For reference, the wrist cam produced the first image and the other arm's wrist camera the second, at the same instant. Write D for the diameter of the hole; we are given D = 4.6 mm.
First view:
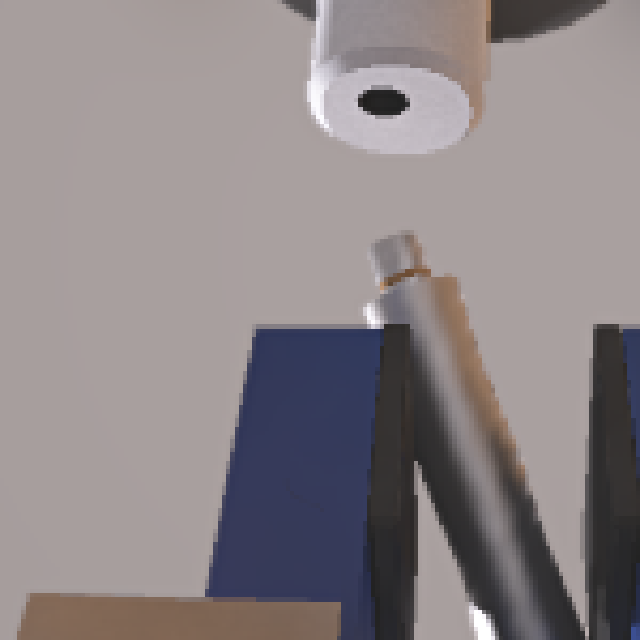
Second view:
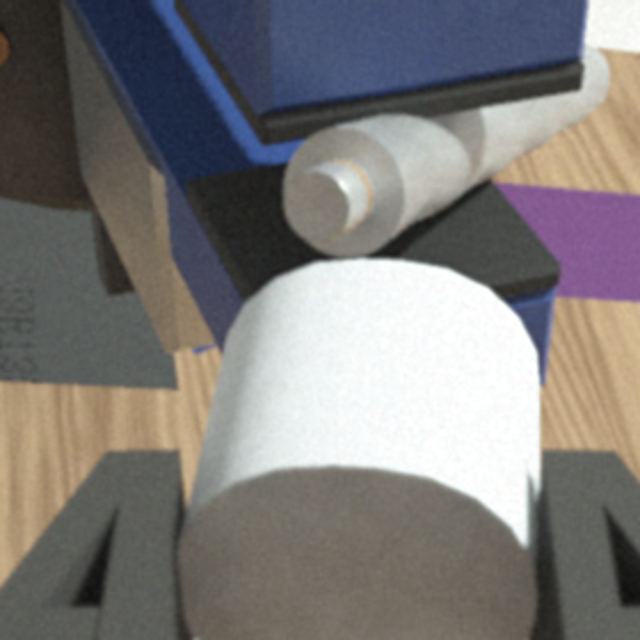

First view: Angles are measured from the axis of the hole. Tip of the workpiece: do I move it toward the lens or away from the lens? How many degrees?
Away from the lens, 14°
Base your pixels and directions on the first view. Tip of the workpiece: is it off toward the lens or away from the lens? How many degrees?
Toward the lens, 14°
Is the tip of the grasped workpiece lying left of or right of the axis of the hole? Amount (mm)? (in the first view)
Right, 2 mm
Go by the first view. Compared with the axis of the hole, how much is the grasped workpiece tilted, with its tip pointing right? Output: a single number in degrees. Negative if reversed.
-22
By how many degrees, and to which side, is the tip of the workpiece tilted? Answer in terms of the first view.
22° to the left
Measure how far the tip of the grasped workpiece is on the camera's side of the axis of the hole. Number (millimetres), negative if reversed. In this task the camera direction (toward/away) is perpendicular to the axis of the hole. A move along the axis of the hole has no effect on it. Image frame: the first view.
4
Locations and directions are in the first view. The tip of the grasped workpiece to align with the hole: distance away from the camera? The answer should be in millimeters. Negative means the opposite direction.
4
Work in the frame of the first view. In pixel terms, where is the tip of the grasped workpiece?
(392,242)
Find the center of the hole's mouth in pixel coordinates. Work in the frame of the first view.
(383,102)
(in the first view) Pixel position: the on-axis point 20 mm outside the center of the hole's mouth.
(370,300)
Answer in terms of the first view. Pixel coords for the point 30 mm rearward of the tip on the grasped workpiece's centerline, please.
(516,592)
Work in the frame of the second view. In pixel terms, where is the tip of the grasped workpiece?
(317,206)
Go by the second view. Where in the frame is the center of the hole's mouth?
(354,356)
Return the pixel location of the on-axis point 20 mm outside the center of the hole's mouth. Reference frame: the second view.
(382,152)
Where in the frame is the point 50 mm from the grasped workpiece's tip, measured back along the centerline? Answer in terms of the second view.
(520,105)
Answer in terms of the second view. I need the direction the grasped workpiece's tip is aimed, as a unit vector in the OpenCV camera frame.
[-0.33, 0.38, -0.87]
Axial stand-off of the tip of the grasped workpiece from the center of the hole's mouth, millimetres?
17 mm
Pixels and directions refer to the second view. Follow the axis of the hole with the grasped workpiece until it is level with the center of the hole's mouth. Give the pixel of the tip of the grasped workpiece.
(284,380)
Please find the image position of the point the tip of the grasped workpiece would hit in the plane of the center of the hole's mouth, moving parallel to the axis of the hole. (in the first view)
(401,78)
